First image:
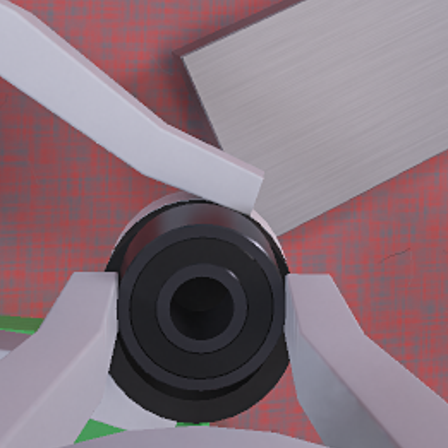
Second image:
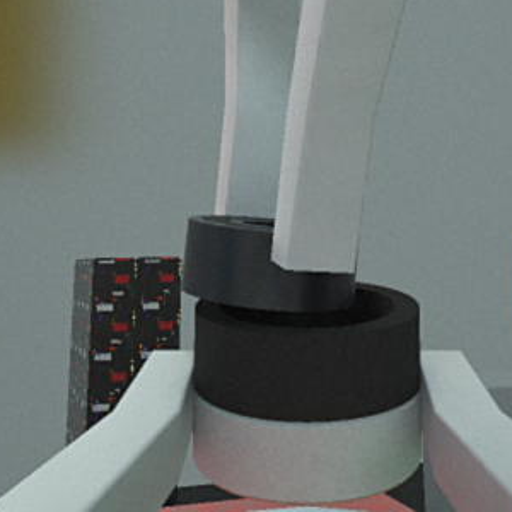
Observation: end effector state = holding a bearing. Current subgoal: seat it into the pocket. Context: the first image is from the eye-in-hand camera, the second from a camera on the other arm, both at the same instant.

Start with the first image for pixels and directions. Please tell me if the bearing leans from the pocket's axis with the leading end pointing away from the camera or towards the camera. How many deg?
7° towards
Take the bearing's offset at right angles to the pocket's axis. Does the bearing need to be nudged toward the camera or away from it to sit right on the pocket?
Away from it
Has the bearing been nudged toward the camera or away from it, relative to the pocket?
Toward it
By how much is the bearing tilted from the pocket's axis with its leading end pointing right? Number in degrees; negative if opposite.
-3
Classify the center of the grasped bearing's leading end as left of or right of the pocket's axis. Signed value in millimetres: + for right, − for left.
+0.3
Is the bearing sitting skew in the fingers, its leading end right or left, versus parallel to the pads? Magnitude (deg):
3° left
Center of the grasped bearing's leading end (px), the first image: [199, 281]
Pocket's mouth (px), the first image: [196, 317]
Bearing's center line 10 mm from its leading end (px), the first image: [201, 305]
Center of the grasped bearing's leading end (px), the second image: [267, 294]
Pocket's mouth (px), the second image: [307, 303]
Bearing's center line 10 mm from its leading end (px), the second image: [273, 231]
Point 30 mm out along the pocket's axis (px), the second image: [307, 121]
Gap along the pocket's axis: 1.9 mm
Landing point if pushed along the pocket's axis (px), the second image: [267, 306]
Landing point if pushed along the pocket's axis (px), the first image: [199, 278]
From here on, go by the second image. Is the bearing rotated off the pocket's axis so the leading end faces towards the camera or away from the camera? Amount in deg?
5° towards
